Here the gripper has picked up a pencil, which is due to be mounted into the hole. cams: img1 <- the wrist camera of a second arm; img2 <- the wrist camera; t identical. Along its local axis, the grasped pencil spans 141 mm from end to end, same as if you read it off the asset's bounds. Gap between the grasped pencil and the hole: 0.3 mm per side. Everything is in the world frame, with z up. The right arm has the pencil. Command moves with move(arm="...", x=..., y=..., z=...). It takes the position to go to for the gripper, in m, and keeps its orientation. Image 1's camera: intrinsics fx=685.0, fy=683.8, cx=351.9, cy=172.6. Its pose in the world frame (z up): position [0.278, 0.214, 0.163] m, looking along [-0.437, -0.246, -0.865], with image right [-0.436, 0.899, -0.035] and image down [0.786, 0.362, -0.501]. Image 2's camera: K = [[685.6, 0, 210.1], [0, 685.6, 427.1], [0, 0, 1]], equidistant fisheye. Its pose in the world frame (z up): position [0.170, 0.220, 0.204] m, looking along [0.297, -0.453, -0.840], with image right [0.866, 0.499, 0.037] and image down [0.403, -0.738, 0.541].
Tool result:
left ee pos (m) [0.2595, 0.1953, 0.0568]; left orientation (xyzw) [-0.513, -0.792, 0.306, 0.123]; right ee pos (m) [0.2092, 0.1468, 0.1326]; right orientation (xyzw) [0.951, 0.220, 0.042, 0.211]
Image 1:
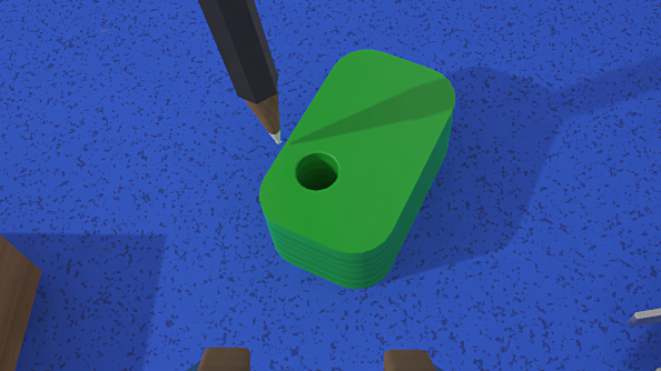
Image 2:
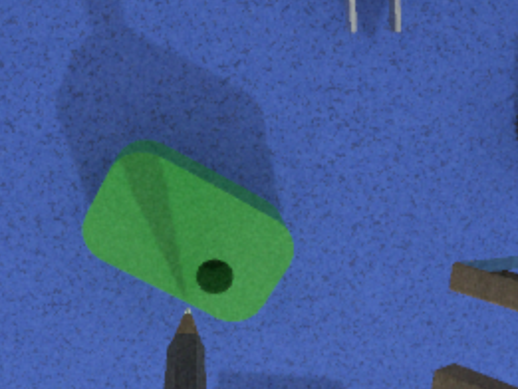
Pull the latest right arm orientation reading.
[0.951, 0.220, 0.042, 0.211]

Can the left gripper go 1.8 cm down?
move(arm="left", x=0.2595, y=0.1953, z=0.0388)
